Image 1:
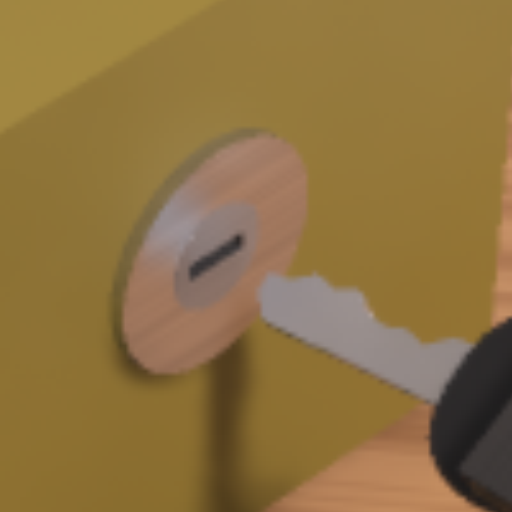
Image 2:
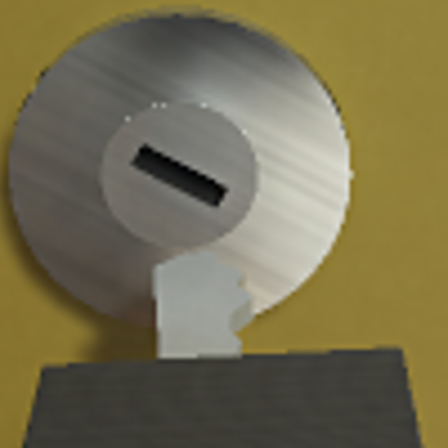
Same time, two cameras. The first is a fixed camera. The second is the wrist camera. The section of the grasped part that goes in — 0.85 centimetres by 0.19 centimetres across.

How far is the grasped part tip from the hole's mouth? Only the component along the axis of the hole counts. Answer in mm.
3.8 mm
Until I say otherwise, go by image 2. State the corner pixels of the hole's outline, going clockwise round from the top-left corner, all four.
(142, 143), (229, 187), (216, 209), (130, 165)
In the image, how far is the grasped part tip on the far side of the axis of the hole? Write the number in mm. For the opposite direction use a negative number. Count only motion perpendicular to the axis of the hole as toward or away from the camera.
6.6
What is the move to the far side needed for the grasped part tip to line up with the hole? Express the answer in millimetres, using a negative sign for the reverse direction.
-6.6
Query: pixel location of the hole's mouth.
(179, 176)
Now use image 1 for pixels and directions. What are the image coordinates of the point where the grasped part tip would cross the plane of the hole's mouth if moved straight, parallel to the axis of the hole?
(244, 270)
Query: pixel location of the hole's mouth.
(216, 256)
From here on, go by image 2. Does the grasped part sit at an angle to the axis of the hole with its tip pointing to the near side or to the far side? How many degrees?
7° to the far side
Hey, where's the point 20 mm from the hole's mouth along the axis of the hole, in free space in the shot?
(172, 277)
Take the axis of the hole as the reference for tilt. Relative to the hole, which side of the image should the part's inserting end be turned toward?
Right
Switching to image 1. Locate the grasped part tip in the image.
(267, 284)
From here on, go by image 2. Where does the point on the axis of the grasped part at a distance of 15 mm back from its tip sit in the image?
(209, 323)
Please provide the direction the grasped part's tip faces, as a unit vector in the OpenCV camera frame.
[-0.06, -0.15, 0.99]
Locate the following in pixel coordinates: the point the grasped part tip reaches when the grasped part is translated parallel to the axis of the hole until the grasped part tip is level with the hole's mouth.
(200, 243)
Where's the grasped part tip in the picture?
(200, 262)
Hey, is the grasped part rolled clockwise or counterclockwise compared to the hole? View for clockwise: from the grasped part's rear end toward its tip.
Counterclockwise
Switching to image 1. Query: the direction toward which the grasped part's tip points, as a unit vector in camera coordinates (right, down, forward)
[-0.71, -0.40, 0.58]
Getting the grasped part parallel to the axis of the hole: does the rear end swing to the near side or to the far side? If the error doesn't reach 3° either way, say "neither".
Far side
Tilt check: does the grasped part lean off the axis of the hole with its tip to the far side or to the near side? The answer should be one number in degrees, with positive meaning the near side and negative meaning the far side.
-6
